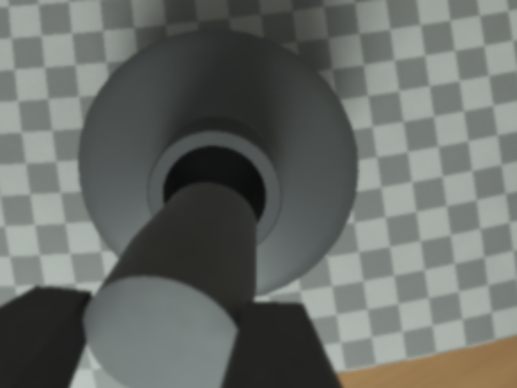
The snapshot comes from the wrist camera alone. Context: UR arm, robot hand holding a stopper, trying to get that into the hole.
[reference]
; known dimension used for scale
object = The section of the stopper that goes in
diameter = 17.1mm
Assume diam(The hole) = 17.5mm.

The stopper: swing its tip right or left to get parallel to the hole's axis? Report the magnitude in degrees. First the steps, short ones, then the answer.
Tip at (211, 223)
20 mm back along its center line: (179, 299)
If it were straight, that would be at (207, 255)
The difference has a component of 28.6 px left
At about 8.46 px/mm, that's 28.6 / 8.46 = 3.4 mm
Its rear end leans asin(3.4 / 20) = 10° that way, so its tip points right
Answer: left, 10°
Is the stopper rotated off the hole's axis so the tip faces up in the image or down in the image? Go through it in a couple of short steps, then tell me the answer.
Tip at (211, 223)
20 mm back along its center line: (179, 299)
If it were straight, that would be at (207, 255)
The difference has a component of 47.1 px down in the image
At about 7.83 px/mm, that's 47.1 / 7.83 = 6.0 mm
Its rear end leans asin(6.0 / 20) = 17° that way, so its tip points up in the image
Answer: up
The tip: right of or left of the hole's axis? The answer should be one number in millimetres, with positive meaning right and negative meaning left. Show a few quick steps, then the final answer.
Tip at (211, 223), hole at (214, 195)
Gap along the axis ≈ 23.5 mm
Pushed straight in, it lands at (214, 196)
Its miss has a component of 0.1 px left
Scale that way ≈ 5.98 px/mm
Offset = 0.1 / 5.98 = 0.0 mm
Answer: 0.0
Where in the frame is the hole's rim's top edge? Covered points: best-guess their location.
(214, 145)
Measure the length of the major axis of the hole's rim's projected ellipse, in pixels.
104 px
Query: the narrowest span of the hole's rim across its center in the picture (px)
98 px
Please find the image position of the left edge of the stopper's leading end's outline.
(165, 218)
